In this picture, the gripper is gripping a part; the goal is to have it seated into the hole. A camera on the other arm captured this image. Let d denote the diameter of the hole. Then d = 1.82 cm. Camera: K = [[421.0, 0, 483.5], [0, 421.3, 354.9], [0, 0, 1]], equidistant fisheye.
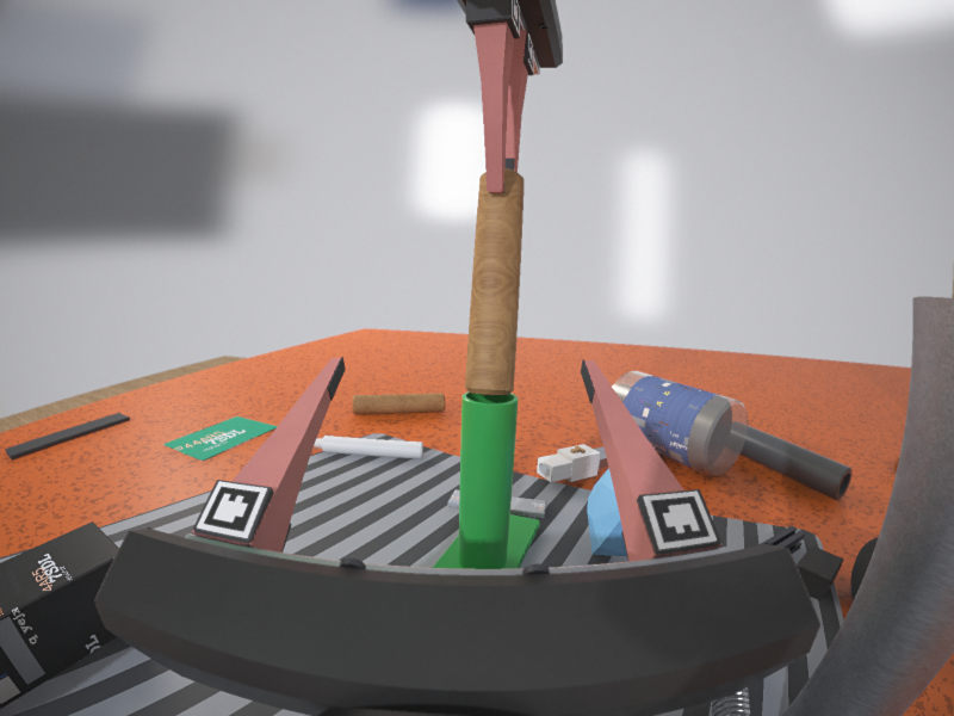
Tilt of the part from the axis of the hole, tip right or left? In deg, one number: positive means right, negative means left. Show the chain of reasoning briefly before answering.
Tip at [489, 393]
50 mm back along its center line: [497, 260]
If it were straight, that would be at [495, 255]
The difference has a component of 2.5 px right
At about 2.74 px/mm, that's 2.5 / 2.74 = 0.9 mm
Its tail end leans asin(0.9 / 50) = 1° that way, so its tip points left
So: -1
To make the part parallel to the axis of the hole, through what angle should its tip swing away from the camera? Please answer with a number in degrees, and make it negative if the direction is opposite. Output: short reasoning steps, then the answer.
If it were straight, the part would be seen about 75° from end-on
It's seen about 87° from end-on
Its tail end leans 87 - 75 = 12° farther from the camera, so its tip points closer to the camera
So: 12
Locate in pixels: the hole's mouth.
[490, 396]
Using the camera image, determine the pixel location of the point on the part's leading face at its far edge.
[489, 392]
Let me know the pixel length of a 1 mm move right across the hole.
2.7
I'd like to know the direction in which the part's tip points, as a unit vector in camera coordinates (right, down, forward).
[-0.06, 1.00, -0.04]
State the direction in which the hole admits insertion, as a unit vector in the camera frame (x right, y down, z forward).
[-0.04, 0.99, 0.17]
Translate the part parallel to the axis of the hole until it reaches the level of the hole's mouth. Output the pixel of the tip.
[488, 397]
